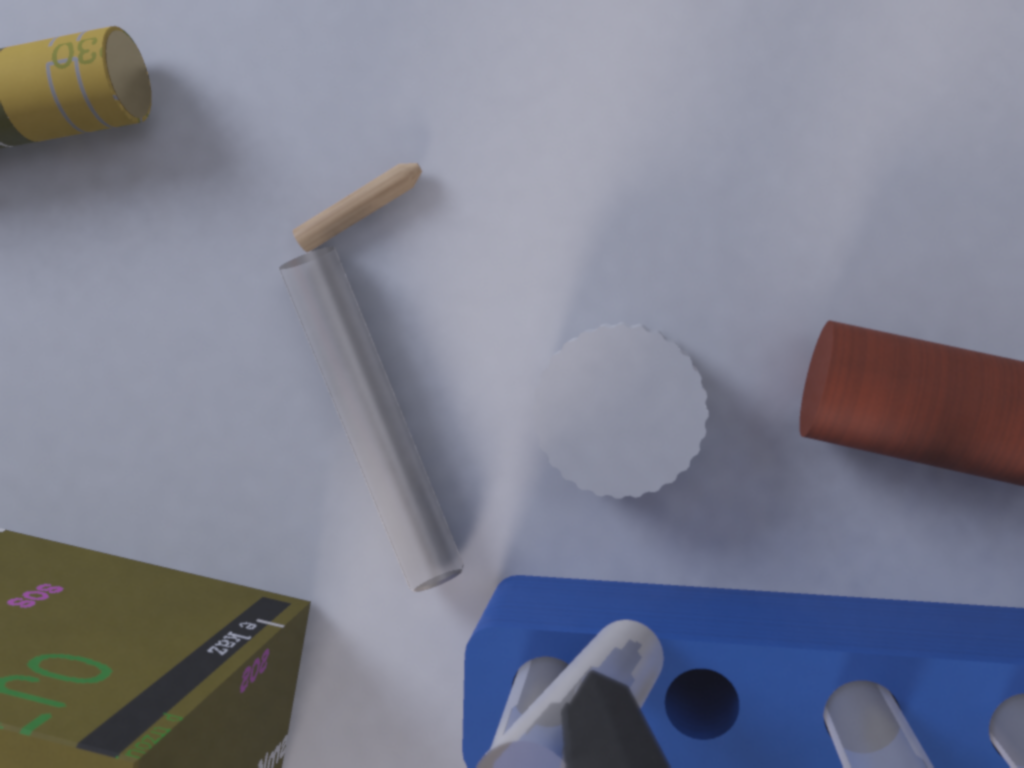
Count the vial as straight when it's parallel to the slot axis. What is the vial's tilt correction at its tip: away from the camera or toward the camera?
The tip needs 7° toward the camera.

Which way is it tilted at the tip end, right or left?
right

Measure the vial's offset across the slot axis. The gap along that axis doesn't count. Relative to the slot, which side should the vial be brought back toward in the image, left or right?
Right

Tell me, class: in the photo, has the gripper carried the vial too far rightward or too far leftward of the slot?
It has carried it too far leftward.

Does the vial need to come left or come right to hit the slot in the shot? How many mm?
Right, 13.5 mm

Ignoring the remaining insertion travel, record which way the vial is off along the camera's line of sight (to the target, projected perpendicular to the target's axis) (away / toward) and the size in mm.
Toward, 10.7 mm

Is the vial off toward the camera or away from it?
toward

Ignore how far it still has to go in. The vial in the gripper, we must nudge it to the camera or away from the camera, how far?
Away from the camera, 10.7 mm.
